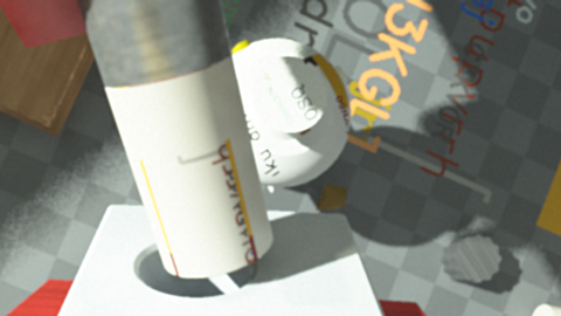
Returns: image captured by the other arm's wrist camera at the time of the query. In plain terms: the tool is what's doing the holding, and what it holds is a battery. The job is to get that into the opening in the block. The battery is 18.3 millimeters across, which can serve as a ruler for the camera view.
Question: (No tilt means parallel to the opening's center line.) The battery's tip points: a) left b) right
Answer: b
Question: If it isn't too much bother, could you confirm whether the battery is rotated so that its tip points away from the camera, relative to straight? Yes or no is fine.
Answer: No
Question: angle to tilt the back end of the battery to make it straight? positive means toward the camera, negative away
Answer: +3°
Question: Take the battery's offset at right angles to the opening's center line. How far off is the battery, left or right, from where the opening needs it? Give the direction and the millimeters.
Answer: 4 mm right
